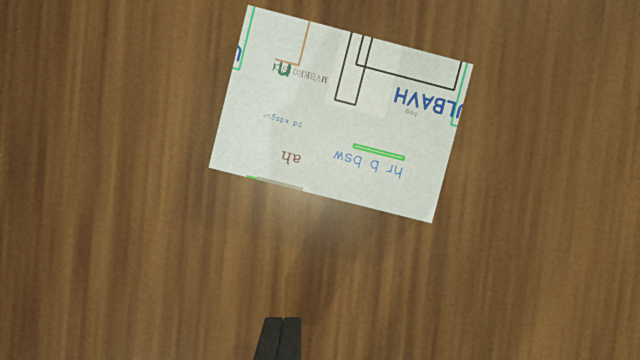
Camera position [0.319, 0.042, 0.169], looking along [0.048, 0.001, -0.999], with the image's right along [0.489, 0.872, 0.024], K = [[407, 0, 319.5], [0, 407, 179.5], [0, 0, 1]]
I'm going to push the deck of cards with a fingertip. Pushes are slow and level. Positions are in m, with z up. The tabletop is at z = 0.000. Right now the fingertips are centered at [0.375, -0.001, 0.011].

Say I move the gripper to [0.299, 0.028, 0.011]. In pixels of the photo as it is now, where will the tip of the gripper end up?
[253, 136]

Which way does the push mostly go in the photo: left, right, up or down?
up

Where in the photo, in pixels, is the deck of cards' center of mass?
[339, 118]

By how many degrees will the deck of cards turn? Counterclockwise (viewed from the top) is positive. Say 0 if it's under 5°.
-27
